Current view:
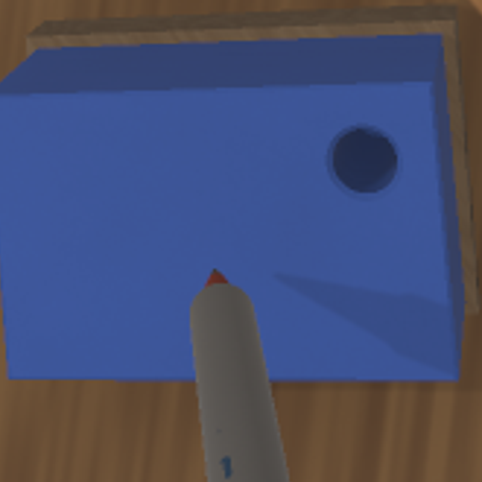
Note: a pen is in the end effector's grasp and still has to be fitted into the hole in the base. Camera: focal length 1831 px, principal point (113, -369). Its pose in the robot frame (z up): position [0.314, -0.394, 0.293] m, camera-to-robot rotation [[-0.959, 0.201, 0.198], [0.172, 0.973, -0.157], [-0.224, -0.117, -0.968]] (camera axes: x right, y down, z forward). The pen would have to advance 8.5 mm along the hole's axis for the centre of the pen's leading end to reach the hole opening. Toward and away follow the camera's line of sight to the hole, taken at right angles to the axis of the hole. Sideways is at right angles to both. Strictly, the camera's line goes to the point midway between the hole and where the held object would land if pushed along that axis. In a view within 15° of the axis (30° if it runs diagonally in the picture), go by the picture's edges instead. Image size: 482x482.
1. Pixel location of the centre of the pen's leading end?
(215, 272)
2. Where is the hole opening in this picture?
(364, 162)
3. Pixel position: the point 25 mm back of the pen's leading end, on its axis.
(225, 338)
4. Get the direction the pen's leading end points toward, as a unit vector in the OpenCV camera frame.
[0.00, 0.00, 1.00]
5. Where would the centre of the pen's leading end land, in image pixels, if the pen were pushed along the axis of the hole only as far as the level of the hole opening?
(224, 252)
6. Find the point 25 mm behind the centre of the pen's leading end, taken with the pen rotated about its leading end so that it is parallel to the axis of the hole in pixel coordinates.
(184, 337)
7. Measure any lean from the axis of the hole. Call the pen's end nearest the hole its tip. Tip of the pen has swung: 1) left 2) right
1
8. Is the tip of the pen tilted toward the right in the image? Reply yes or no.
no
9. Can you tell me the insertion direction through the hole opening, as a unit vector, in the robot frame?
[-0.01, -0.12, -0.99]
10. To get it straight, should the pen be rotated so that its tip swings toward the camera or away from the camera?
Toward the camera
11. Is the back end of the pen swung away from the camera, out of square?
No
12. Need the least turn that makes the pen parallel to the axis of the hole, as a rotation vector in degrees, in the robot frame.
[2, 12, -2]
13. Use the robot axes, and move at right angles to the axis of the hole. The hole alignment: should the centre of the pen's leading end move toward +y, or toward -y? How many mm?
10.2 mm -y
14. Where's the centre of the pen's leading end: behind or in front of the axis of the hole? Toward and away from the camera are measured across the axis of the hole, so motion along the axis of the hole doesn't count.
Behind
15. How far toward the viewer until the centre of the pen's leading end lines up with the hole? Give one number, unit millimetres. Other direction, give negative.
21.2
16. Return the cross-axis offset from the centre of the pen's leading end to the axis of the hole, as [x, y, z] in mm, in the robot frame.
[-23.4, -10.2, 1.6]
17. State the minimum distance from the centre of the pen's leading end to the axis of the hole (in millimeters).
25.6
